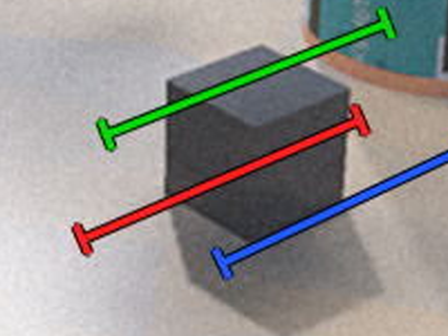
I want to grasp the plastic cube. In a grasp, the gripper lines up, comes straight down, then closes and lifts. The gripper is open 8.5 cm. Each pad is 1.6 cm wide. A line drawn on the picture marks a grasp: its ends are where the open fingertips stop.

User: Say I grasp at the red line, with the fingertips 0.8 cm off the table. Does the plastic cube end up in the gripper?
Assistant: Yes
